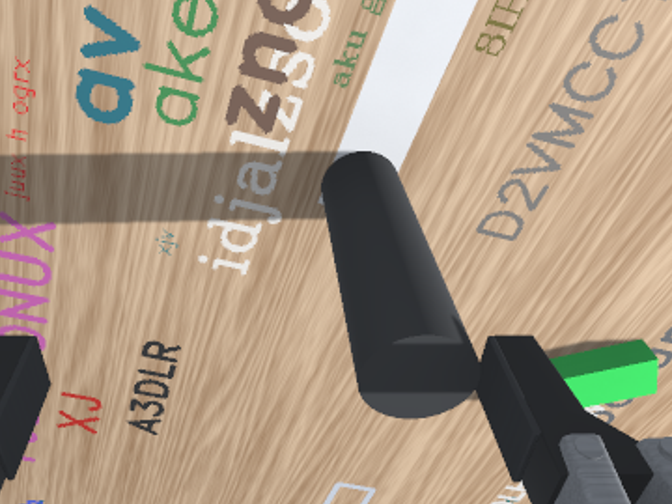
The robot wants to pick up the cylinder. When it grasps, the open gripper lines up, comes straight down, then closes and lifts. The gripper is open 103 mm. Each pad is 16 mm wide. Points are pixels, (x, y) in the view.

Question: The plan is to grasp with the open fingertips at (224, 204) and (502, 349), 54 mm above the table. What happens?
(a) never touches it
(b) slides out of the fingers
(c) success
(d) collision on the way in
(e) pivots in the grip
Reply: c
